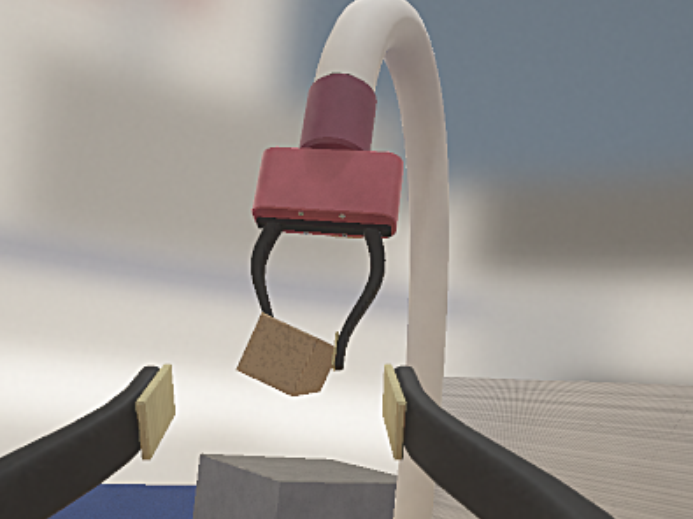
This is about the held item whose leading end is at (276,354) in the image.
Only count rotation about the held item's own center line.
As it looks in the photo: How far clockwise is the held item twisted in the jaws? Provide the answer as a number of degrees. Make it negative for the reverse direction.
19
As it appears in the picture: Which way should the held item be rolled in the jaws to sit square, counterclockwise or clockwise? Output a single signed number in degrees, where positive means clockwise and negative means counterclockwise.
-19
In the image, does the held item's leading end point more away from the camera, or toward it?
toward
